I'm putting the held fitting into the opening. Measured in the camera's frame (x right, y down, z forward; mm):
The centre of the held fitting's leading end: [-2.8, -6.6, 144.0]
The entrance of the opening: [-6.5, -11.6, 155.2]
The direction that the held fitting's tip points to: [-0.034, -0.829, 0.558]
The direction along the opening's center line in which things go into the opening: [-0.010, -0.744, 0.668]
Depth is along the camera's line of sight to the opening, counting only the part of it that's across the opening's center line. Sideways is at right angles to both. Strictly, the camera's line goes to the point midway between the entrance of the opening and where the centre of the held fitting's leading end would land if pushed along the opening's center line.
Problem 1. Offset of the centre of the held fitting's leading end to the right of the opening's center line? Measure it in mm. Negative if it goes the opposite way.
3.4
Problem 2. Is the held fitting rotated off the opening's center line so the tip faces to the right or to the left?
left
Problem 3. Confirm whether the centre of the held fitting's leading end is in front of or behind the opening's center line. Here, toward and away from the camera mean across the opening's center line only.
in front
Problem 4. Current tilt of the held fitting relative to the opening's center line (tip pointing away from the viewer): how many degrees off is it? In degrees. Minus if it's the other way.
-7.9
